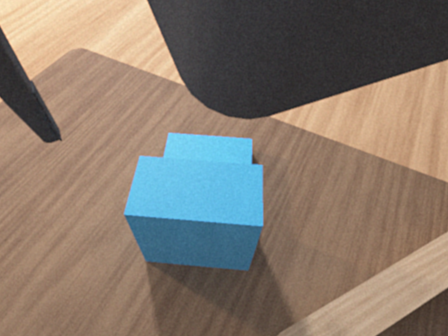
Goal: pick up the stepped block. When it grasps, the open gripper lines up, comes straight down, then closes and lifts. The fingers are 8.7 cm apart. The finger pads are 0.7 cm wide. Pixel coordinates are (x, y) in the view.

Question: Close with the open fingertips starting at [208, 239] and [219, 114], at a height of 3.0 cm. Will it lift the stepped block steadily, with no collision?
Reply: No.
